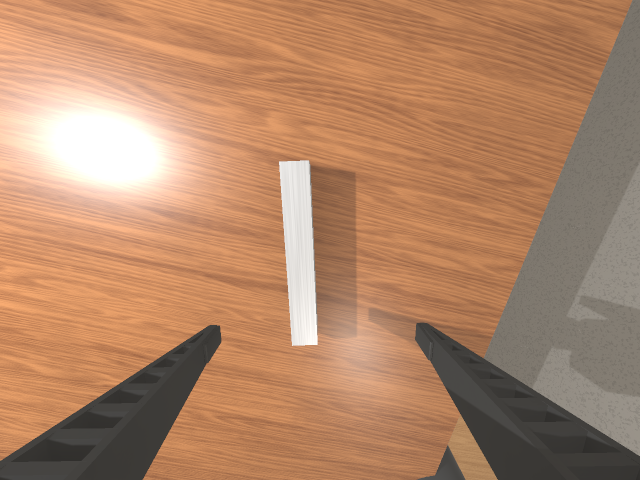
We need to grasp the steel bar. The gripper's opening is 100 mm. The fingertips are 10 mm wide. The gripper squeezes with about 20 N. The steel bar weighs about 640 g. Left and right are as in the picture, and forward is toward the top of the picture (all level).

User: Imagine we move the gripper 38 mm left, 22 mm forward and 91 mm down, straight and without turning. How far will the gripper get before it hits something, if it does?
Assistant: About 94 mm
